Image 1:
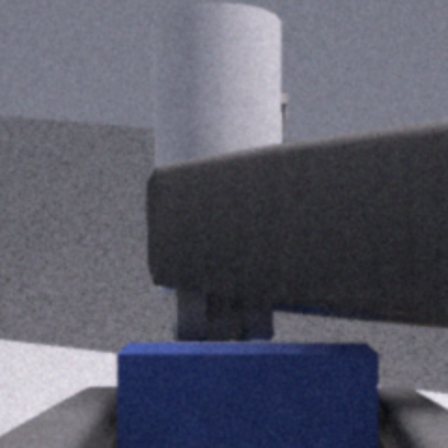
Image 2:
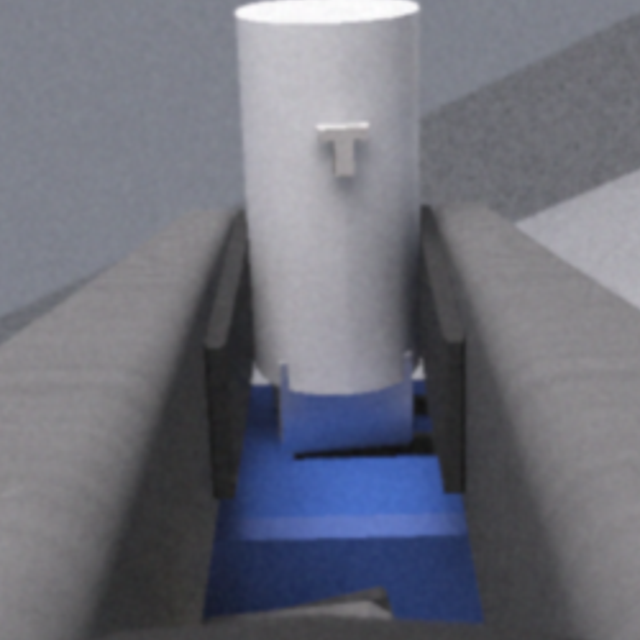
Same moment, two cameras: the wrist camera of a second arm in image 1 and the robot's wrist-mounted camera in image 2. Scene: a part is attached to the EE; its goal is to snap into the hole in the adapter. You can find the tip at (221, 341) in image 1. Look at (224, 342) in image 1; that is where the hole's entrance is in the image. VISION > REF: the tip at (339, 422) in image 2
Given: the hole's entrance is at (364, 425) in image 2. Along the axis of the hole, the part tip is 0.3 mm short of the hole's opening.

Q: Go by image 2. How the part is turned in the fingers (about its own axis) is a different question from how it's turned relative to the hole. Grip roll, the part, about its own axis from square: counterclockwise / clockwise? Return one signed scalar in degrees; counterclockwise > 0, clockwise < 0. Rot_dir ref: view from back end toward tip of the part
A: 8

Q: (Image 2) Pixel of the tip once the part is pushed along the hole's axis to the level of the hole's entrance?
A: (339, 424)

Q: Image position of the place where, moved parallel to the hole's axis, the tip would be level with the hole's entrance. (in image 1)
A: (221, 342)

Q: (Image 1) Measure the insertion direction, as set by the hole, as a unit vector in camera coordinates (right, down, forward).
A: [0.00, 1.00, 0.09]

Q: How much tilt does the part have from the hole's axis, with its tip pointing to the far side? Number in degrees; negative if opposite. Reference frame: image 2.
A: -1

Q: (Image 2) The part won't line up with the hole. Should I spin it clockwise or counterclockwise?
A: Spin it 8° clockwise.

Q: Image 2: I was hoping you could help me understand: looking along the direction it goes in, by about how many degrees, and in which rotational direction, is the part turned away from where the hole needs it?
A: 8° counterclockwise

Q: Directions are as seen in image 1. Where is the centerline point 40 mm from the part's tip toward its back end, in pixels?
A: (217, 76)

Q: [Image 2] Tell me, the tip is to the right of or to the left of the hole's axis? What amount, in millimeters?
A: Left, 2.8 mm

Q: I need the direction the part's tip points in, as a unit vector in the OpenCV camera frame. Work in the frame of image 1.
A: [0.01, 1.00, 0.09]

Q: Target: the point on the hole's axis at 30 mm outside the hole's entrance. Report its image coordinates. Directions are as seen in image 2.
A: (356, 174)

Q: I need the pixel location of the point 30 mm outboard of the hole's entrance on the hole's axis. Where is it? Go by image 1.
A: (224, 149)

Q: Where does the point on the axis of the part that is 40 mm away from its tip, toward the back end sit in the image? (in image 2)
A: (329, 79)

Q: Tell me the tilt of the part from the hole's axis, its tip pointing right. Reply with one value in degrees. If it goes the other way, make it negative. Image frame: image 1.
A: 1
